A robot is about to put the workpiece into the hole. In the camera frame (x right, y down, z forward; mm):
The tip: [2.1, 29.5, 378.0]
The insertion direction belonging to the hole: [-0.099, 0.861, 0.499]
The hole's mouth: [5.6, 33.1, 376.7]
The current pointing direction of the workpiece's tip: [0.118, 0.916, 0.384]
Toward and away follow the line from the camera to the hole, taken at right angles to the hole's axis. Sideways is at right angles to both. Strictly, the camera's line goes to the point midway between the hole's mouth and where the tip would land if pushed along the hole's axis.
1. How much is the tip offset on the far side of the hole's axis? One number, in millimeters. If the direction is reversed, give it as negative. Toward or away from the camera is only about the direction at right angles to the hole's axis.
2.7
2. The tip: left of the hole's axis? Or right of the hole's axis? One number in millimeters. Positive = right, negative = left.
-3.9
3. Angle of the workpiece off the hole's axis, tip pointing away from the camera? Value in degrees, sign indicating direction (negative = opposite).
-6
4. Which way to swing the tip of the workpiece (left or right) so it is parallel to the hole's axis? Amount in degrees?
Left, 13°
